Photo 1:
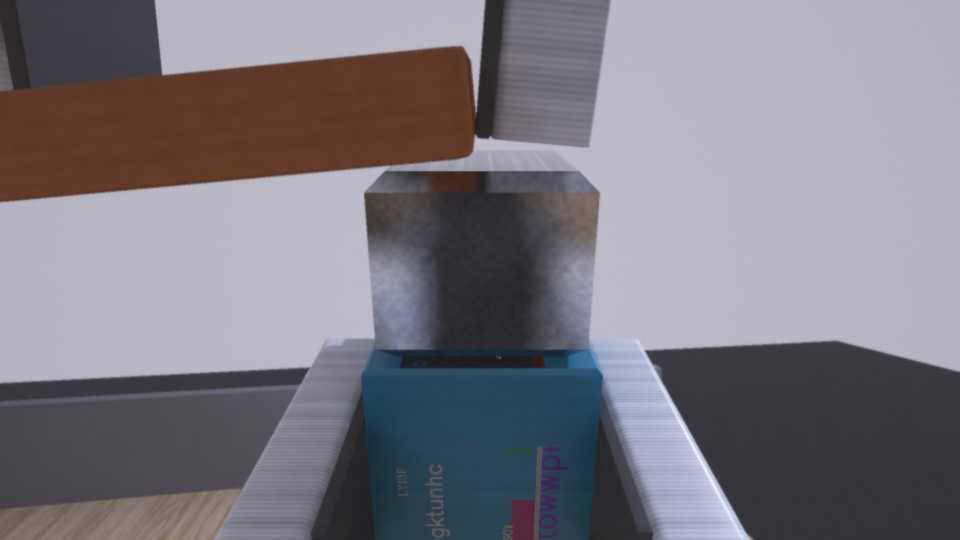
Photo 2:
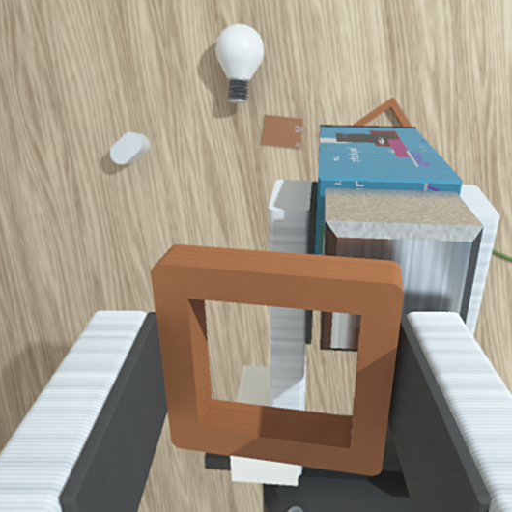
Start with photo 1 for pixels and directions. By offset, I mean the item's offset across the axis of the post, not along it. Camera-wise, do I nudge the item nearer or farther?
farther
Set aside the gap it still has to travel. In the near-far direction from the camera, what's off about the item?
It's too near the camera.
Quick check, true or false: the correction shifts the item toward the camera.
False
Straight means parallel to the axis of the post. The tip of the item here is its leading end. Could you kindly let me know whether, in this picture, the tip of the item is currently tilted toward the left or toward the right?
The tip is tilted toward the right.
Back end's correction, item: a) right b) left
a
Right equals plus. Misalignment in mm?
-20.9 mm
